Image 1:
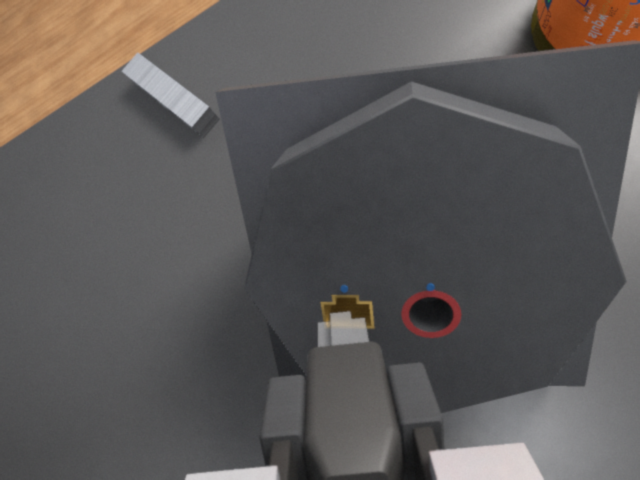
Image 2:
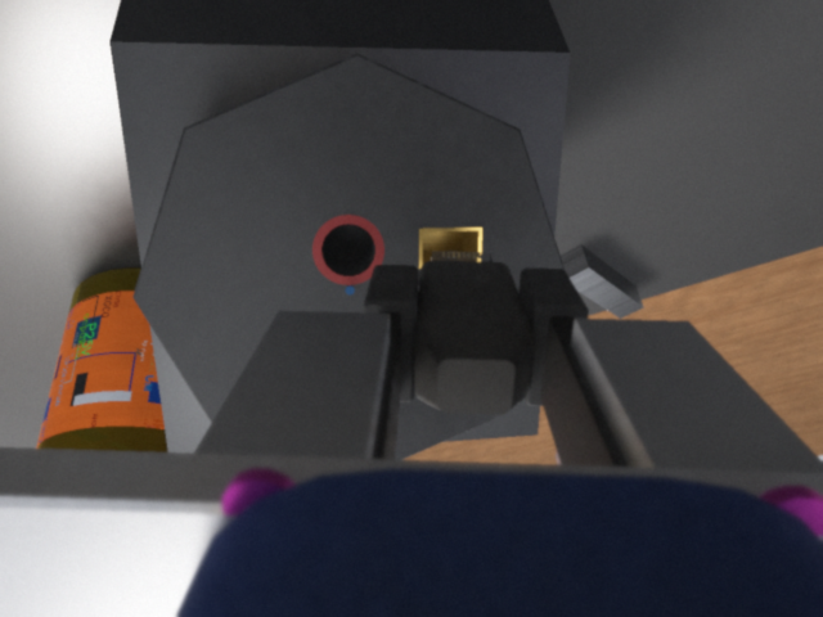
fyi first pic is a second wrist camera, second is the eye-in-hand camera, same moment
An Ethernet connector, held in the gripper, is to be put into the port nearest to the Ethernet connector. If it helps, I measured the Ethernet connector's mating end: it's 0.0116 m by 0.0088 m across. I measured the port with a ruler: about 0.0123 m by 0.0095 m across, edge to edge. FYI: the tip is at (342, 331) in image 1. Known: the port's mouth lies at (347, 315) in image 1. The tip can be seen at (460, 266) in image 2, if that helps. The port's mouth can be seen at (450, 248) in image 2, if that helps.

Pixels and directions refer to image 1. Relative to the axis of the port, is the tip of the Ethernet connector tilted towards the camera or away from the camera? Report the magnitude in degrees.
Away, 8°
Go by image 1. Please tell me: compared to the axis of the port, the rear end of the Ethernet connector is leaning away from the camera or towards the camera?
Towards
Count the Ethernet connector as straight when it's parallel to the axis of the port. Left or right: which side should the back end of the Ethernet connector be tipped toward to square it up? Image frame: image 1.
Left
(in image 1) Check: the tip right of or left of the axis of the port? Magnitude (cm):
Left, 0.1 cm
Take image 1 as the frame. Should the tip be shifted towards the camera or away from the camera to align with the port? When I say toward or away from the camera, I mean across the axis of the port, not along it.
Away
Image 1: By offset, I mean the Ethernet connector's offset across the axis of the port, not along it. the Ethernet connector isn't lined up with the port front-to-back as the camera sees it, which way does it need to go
back, away from the camera
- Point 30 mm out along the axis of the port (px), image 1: (332, 401)
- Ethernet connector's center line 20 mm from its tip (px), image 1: (347, 383)
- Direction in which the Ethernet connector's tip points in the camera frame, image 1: [0.00, -0.36, 0.93]
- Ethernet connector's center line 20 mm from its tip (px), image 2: (465, 306)
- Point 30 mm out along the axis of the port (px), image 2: (488, 286)
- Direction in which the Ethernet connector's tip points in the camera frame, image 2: [0.03, -0.41, 0.91]
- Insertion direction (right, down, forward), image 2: [-0.15, -0.31, 0.94]
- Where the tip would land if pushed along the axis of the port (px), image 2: (450, 256)
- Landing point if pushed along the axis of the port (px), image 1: (346, 309)
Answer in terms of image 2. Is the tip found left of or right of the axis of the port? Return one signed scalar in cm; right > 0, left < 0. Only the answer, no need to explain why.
0.0
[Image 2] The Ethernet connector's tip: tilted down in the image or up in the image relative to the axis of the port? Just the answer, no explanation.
Up
